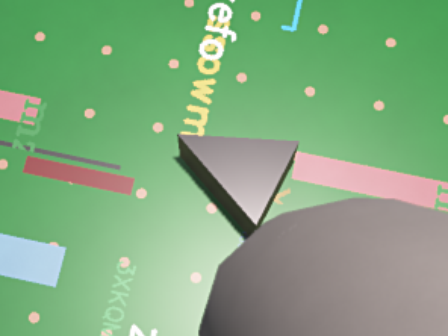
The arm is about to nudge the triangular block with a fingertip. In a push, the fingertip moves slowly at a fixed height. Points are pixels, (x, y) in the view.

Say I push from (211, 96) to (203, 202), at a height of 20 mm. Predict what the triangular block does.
It slides, and turns counterclockwise by about 65° (seen from above).

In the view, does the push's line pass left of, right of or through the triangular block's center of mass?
Left of it

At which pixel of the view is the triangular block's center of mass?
(242, 176)
